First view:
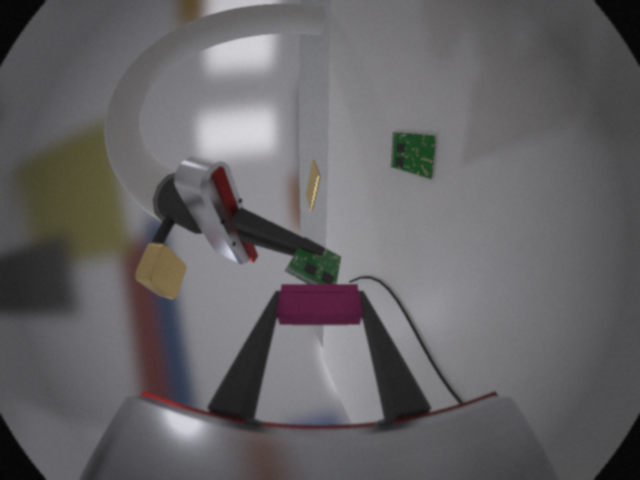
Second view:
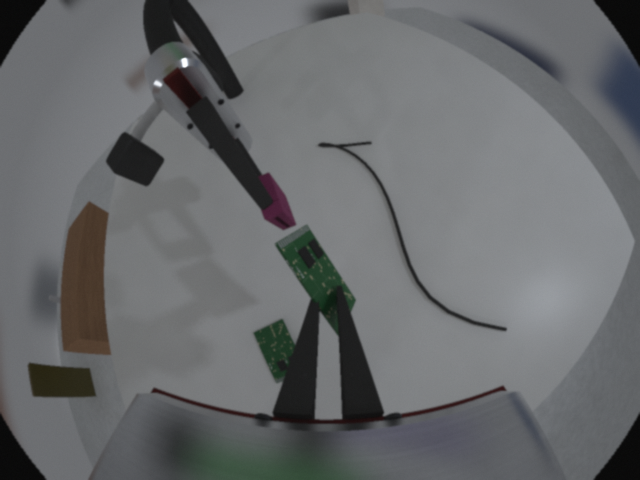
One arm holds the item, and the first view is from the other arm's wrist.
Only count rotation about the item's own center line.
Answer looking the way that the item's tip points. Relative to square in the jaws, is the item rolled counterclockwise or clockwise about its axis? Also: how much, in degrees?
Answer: Counterclockwise, 23 degrees
